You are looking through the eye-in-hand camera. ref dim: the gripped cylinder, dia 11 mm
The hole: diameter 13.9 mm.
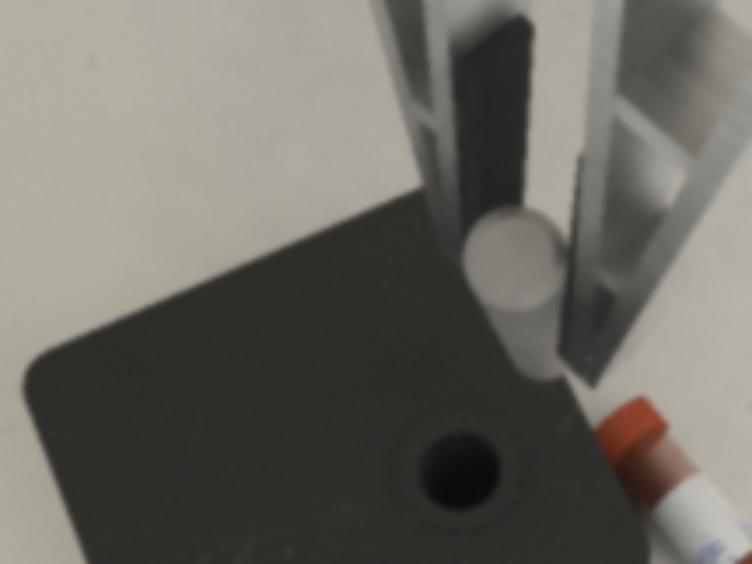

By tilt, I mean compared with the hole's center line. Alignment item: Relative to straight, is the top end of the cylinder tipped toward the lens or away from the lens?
The top end is tipped 15° toward the lens.
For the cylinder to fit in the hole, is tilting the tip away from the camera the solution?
No
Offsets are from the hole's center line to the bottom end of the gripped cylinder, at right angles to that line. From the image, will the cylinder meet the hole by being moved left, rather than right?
Yes
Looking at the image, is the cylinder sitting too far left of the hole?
No
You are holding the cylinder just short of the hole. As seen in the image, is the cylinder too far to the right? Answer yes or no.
Yes
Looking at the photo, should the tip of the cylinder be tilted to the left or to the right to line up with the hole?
To the left.
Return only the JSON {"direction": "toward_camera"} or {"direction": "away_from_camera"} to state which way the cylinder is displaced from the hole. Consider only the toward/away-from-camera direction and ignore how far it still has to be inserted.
{"direction": "away_from_camera"}
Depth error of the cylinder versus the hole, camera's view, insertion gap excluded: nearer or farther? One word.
farther
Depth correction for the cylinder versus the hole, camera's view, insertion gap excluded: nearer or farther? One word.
nearer
